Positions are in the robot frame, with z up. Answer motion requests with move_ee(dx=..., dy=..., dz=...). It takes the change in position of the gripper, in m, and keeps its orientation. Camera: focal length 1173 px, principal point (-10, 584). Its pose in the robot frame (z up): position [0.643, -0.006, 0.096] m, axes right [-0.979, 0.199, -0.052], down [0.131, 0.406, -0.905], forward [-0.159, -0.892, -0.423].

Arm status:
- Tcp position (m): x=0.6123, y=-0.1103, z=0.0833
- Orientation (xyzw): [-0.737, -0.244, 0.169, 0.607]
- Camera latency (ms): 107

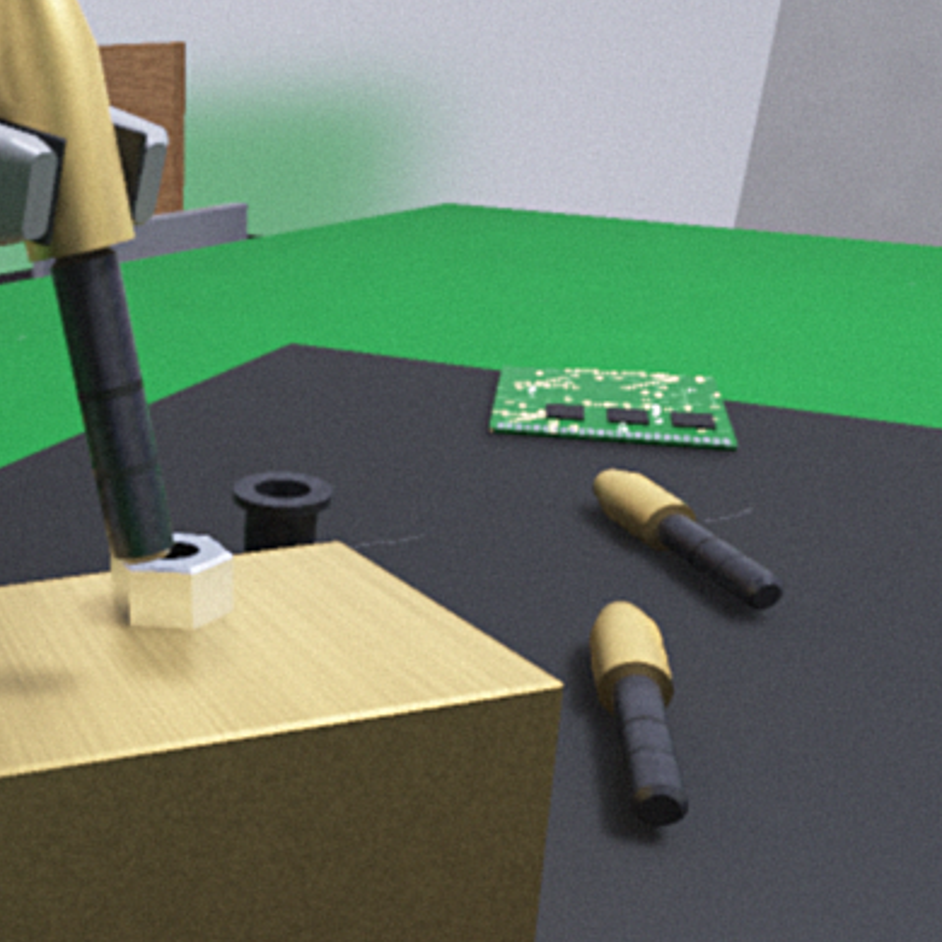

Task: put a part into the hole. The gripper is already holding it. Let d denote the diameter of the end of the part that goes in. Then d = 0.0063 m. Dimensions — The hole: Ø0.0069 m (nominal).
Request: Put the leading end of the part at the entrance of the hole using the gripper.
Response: move_ee(dx=-0.0092, dy=-0.0183, dz=-0.0082)
